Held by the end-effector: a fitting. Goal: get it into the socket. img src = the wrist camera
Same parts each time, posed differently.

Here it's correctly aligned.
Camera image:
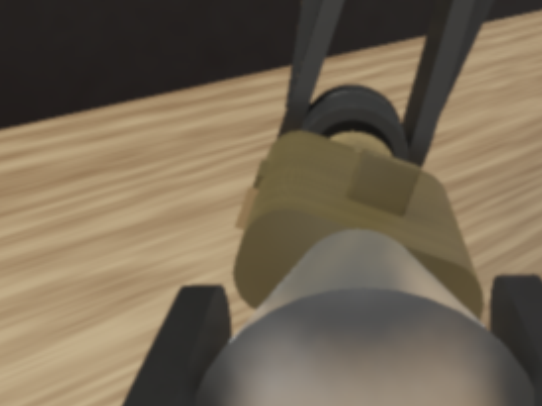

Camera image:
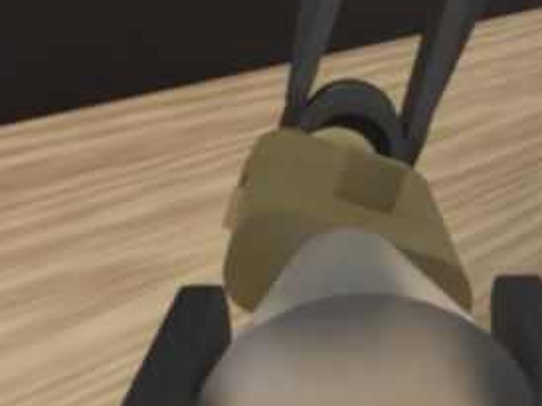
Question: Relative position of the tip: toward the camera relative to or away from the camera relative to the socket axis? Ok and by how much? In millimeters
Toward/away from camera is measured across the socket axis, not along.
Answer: Toward, 1 mm
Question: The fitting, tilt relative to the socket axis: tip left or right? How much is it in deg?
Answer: Left, 2.3°
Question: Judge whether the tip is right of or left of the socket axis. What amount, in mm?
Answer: Left, 3 mm
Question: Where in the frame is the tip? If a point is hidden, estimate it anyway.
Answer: (335, 168)

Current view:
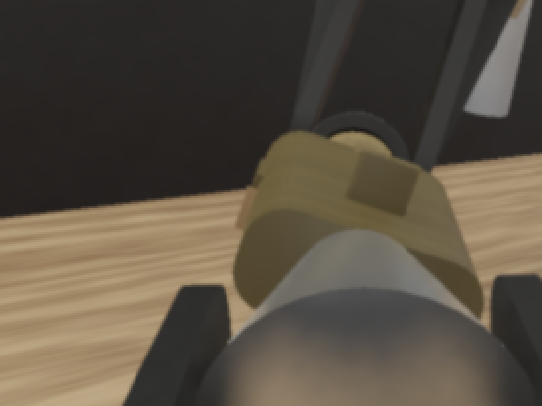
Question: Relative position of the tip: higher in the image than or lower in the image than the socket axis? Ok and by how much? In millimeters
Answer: 0 mm
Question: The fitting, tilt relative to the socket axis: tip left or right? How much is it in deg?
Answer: Left, 1.9°
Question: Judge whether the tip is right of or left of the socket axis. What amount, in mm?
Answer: 0 mm
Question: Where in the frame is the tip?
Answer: (352, 172)

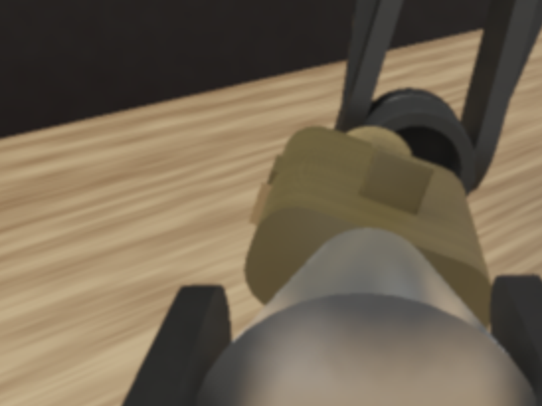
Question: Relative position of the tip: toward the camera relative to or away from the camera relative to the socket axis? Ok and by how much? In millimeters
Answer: Toward, 2 mm
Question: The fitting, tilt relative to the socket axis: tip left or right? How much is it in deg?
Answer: Right, 2.4°
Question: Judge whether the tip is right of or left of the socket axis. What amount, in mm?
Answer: Left, 9 mm
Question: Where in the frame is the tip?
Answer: (370, 167)

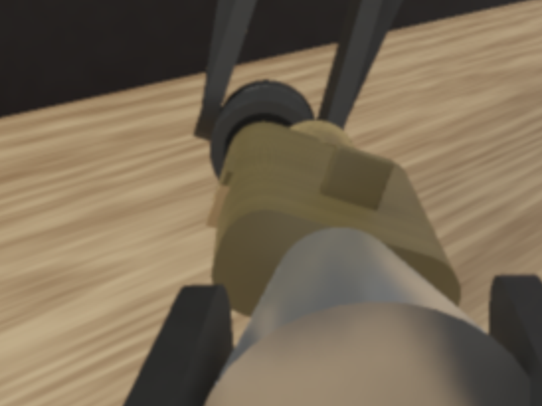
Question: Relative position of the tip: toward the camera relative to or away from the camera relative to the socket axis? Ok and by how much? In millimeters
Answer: Toward, 2 mm
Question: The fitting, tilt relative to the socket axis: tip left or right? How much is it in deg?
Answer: Left, 1.8°
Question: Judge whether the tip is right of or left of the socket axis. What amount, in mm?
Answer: Right, 10 mm
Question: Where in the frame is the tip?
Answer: (313, 160)

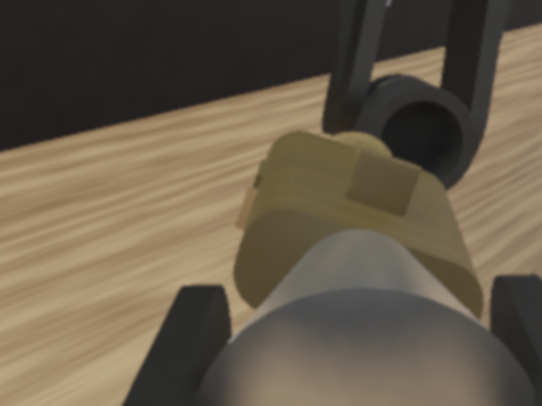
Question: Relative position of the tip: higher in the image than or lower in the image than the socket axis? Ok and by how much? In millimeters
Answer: Lower, 5 mm
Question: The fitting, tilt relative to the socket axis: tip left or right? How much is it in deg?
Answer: Right, 10.0°
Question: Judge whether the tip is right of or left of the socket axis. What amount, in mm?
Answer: Left, 16 mm
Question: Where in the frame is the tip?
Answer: (352, 172)

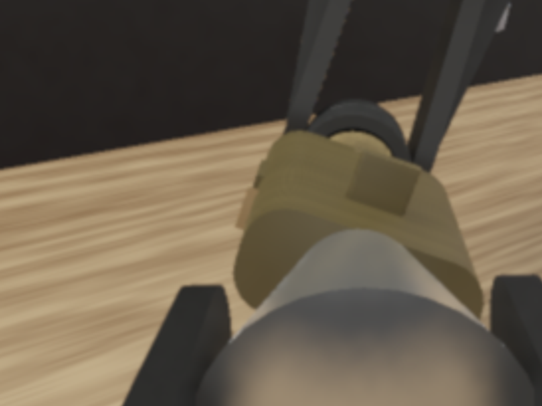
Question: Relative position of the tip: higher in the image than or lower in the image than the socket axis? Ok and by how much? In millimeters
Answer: 0 mm
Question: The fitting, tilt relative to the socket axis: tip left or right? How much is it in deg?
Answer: Left, 1.5°
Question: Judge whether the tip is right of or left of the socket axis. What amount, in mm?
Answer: 0 mm
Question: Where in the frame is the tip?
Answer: (352, 172)

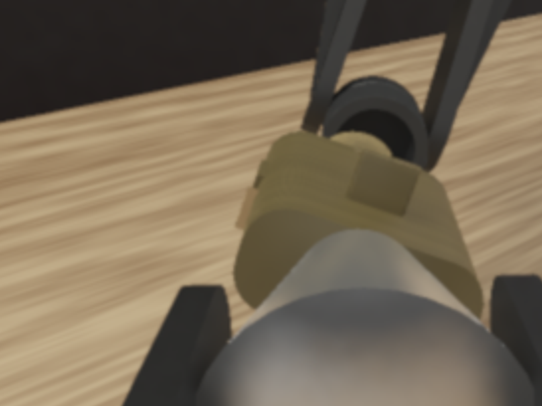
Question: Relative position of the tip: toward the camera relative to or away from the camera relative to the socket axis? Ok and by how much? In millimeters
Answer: 0 mm
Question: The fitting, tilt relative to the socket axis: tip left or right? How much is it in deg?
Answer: Left, 1.1°
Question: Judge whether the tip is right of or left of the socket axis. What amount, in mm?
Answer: Left, 5 mm
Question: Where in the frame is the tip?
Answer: (352, 172)
